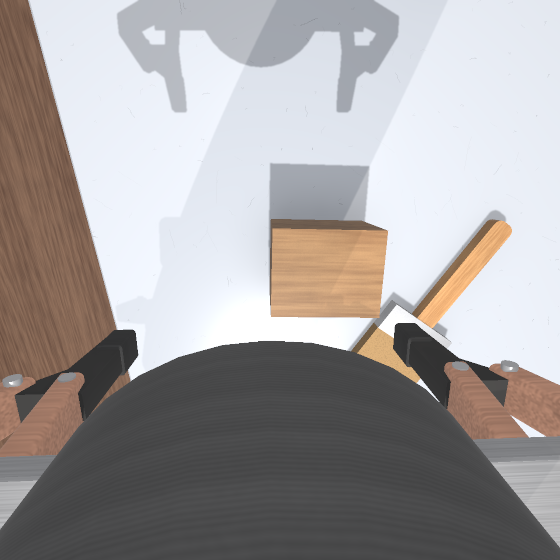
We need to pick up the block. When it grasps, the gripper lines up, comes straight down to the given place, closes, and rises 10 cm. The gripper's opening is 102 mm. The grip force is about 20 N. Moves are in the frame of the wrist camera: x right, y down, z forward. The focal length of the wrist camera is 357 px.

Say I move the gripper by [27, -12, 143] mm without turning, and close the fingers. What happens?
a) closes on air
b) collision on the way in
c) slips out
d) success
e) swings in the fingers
d
